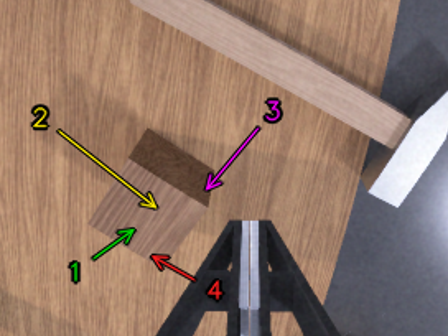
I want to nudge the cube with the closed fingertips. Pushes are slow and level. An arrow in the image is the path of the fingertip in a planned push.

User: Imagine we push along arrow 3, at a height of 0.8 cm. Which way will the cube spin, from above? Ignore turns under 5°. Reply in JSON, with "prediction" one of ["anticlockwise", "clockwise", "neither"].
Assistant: {"prediction": "clockwise"}
